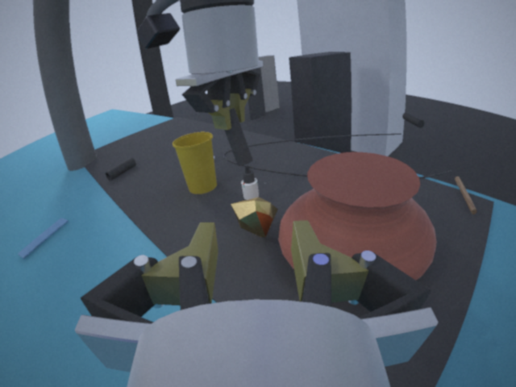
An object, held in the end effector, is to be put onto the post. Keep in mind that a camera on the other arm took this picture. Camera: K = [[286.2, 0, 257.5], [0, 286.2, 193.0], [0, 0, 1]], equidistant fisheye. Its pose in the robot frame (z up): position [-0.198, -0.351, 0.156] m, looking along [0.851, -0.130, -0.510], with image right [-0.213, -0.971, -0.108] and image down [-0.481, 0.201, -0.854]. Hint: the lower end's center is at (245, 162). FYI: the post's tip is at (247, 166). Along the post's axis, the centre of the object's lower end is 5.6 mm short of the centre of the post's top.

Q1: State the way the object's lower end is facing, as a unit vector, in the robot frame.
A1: [-0.22, -0.18, -0.96]

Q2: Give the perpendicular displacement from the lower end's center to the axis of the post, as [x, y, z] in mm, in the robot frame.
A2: [2.8, -1.5, 0.0]

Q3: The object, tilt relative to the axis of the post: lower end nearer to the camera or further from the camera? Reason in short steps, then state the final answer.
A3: If it were straight, the object would be seen about 66° from end-on
It's seen about 78° from end-on
Its rear end leans 78 - 66 = 12° further from the camera, so its lower end points nearer to the camera
Final answer: nearer

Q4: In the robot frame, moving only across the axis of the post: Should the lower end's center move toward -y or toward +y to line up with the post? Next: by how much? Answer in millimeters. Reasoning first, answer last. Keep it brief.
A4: Move to the right ≈ 1.1 mm, along [-0.12, -0.99, 0.00]
Move further from the camera ≈ 3.0 mm, along [0.99, -0.12, 0.00]
y: 1.1 × -0.99 + 3.0 × -0.12 = -1.4 mm
Final answer: -y, 1.4 mm

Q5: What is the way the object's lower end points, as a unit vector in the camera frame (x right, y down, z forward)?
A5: [0.33, 0.89, 0.33]

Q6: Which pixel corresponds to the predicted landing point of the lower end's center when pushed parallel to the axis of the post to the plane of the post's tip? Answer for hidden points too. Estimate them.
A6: (246, 168)

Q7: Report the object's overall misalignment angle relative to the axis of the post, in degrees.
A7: 16°
